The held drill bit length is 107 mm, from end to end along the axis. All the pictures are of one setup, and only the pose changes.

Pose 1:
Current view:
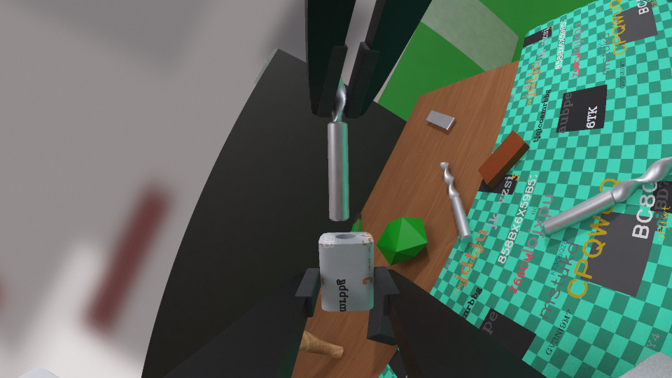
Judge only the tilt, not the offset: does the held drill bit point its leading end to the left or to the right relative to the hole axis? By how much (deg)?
Left, 1°
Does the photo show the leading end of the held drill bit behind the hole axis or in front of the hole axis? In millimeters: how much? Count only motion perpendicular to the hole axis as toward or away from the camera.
Behind, 2 mm
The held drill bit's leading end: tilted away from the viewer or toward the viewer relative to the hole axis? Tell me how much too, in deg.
0°
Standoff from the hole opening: 8 mm

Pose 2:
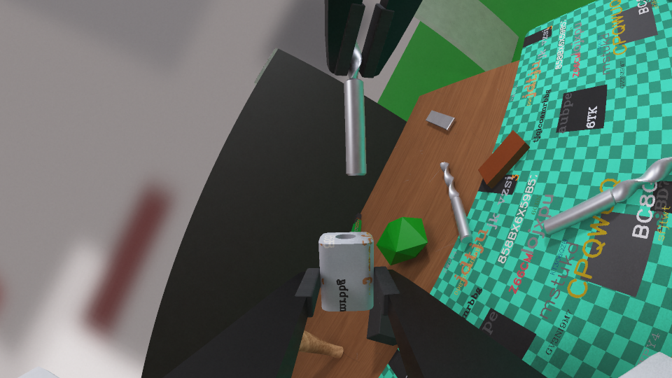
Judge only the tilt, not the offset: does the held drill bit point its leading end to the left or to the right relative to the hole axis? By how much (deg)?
0°
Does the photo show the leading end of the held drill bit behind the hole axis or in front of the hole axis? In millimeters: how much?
Behind, 2 mm
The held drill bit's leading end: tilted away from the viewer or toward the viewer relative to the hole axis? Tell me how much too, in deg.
Toward, 2°
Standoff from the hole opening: 30 mm

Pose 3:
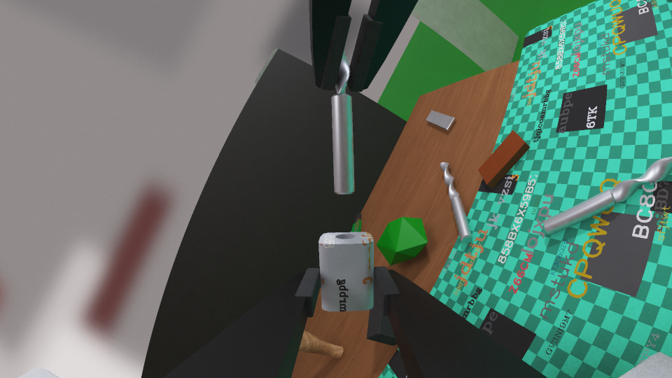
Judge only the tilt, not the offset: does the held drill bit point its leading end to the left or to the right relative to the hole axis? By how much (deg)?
0°
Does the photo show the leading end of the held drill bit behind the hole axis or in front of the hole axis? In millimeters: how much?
0 mm
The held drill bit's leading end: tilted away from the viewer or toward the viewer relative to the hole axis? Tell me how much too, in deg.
0°
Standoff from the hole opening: 21 mm

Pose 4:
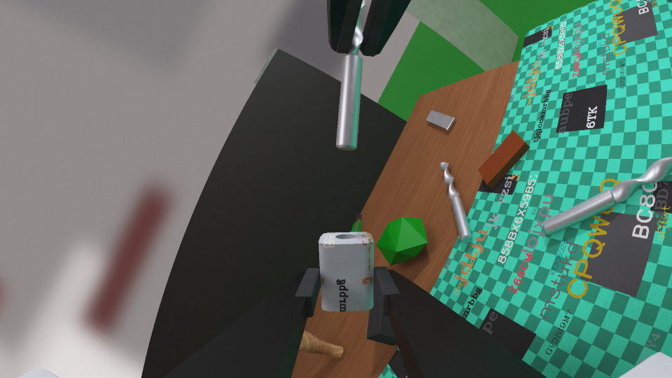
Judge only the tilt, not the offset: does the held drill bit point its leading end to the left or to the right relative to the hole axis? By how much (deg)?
Left, 6°
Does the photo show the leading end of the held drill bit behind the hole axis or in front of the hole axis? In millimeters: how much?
In front, 4 mm
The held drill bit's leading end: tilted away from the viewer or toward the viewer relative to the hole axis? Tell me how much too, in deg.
Toward, 7°
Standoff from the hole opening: 43 mm

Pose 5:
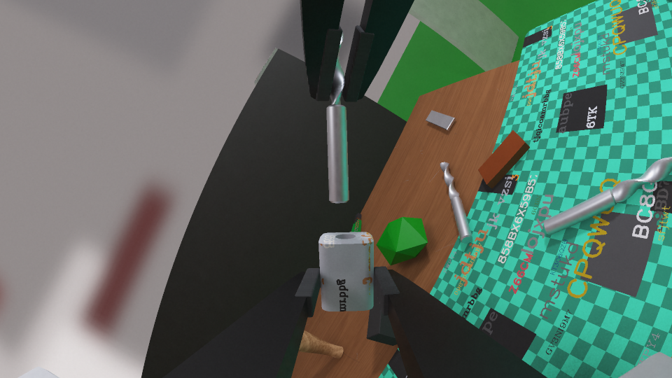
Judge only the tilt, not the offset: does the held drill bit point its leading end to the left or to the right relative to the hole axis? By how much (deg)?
0°
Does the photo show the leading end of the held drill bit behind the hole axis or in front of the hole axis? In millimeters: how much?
Behind, 3 mm
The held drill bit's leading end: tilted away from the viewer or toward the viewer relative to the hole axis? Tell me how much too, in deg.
0°
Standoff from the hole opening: 17 mm

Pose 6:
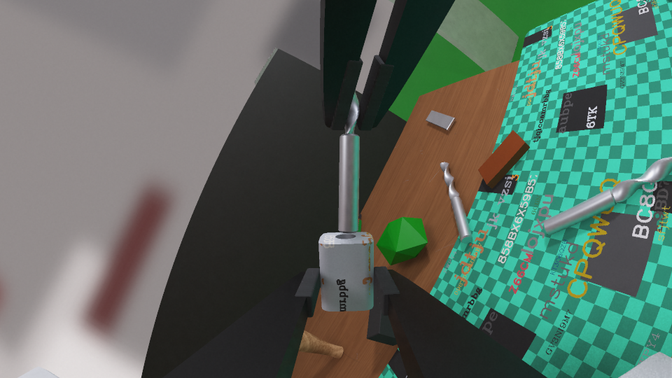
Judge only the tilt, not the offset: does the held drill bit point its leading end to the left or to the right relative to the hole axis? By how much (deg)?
Left, 2°
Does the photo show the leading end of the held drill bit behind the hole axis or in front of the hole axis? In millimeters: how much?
Behind, 1 mm
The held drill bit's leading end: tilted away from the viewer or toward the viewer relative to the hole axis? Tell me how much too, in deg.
Toward, 3°
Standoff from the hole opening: 2 mm

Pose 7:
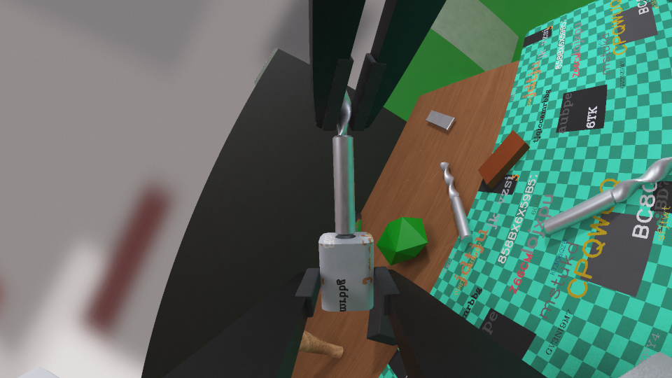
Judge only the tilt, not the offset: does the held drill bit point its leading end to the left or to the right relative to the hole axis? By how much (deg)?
0°
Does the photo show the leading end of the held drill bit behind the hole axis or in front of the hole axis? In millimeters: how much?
0 mm
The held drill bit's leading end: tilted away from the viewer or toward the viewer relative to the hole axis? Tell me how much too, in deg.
0°
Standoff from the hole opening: 1 mm

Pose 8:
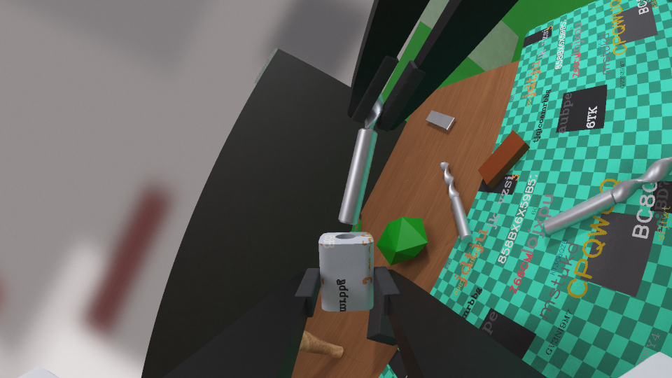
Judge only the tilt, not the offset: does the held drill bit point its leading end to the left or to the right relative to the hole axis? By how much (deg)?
Left, 15°
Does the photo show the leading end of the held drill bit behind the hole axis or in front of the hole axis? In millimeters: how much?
Behind, 2 mm
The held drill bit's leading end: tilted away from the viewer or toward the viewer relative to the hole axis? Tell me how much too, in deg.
Toward, 6°
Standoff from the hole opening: 6 mm
